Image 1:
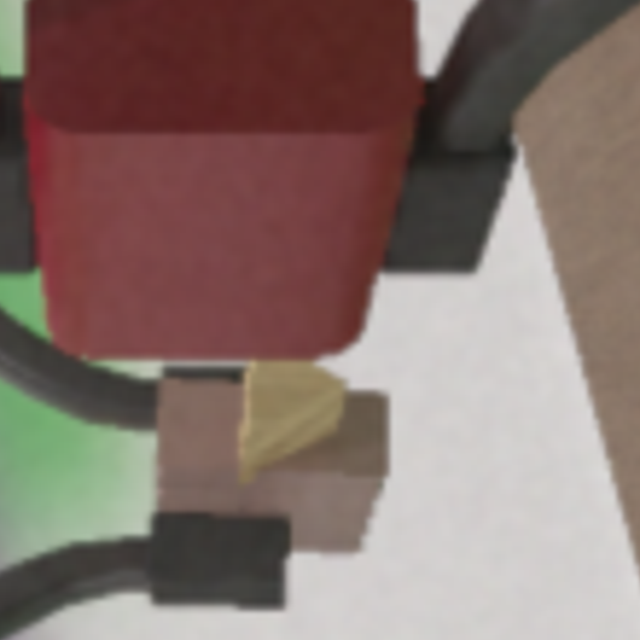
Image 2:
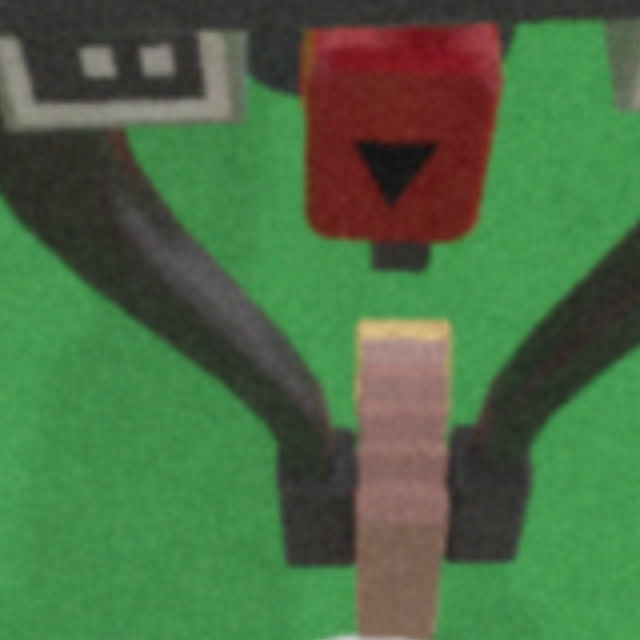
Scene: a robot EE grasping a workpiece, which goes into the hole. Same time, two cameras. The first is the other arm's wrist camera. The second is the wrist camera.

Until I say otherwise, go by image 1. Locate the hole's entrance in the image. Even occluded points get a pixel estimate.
(209, 243)
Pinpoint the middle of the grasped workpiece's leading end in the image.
(282, 376)
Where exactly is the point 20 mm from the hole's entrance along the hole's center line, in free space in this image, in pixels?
(201, 356)
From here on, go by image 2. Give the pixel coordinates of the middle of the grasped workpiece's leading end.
(403, 341)
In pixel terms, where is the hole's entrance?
(395, 165)
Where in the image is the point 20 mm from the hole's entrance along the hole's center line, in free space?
(402, 275)
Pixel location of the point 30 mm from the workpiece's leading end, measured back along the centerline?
(399, 528)
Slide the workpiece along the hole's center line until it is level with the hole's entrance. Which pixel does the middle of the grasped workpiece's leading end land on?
(395, 219)
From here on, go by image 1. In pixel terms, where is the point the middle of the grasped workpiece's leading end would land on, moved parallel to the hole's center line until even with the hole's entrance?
(302, 251)
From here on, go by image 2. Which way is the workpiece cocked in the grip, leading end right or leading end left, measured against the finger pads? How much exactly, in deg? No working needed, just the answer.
right, 3°
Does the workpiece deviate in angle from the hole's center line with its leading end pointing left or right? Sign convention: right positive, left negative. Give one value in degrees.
4
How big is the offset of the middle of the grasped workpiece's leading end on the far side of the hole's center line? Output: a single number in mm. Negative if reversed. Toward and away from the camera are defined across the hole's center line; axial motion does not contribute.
8.2
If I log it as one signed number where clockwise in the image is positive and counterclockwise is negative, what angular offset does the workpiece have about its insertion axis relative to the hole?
-4°
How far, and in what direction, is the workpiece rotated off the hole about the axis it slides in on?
4 degrees counterclockwise
